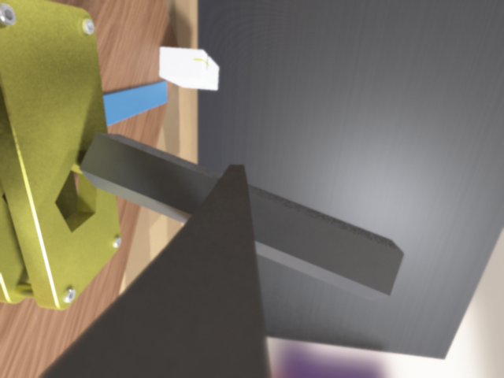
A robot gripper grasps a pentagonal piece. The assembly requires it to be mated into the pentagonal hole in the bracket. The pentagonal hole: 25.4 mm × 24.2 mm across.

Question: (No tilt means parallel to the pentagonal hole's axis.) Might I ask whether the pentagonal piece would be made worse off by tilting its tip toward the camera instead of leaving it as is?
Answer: No

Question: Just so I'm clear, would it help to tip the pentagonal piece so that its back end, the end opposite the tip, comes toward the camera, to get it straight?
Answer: No

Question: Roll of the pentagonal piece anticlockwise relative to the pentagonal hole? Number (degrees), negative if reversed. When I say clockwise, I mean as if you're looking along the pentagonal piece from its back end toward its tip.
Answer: 22

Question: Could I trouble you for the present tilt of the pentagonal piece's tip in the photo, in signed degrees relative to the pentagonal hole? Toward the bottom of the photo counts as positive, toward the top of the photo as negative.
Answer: -16°

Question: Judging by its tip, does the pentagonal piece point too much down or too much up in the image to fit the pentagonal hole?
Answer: up

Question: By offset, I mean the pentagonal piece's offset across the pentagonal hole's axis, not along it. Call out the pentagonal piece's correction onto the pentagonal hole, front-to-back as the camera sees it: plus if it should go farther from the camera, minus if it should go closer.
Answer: -5.3 mm

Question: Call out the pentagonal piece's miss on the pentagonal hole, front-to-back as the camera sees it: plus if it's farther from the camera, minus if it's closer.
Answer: +5.3 mm

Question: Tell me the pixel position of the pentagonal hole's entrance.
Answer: (79, 197)

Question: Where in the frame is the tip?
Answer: (100, 156)

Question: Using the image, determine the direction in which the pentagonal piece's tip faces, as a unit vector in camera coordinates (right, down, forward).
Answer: [-0.93, -0.36, 0.10]

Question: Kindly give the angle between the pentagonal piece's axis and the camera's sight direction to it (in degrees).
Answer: 58 degrees

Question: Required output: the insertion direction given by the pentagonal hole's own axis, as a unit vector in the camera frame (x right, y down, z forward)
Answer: [-0.99, -0.10, 0.06]

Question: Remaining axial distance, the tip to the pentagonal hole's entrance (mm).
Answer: 3.2 mm

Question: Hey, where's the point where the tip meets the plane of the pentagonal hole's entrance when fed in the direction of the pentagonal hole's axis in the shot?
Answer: (92, 156)

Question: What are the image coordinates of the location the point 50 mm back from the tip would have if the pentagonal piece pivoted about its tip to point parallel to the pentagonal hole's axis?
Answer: (226, 169)
